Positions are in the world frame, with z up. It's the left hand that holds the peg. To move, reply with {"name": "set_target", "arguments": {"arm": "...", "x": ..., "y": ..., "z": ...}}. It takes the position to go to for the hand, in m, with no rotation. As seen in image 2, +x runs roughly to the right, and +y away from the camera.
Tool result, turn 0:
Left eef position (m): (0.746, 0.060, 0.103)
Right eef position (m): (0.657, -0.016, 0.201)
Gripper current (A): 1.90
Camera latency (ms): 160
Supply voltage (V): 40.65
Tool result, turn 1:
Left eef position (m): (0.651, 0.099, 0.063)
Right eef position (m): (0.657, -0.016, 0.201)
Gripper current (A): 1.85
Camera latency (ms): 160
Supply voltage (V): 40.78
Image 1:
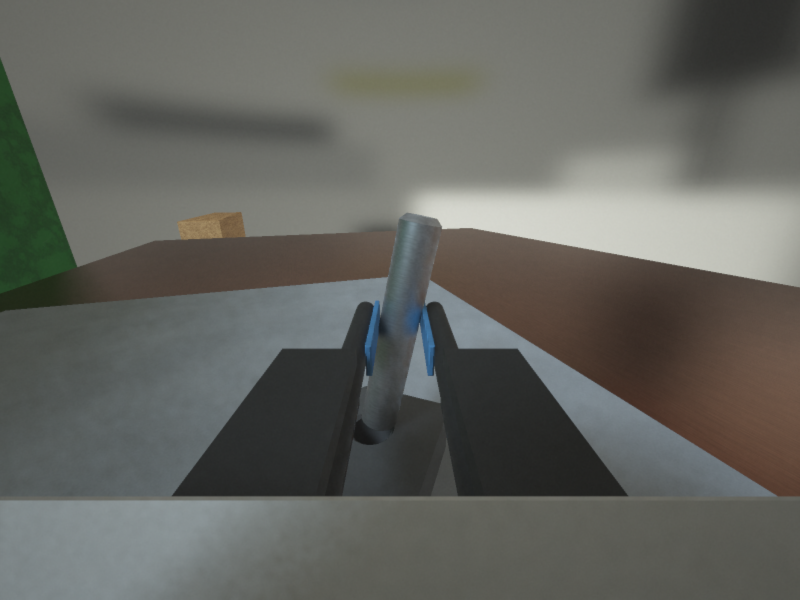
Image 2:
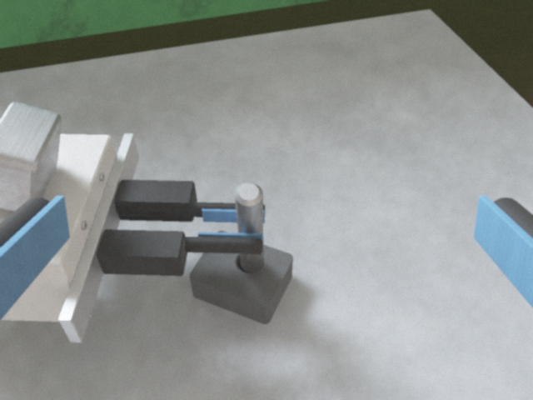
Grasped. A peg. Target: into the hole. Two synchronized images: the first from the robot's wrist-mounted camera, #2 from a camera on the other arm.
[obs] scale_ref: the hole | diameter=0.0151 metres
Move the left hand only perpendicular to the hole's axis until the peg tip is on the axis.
{"name": "set_target", "arguments": {"arm": "left", "x": 0.649, "y": 0.101, "z": 0.063}}
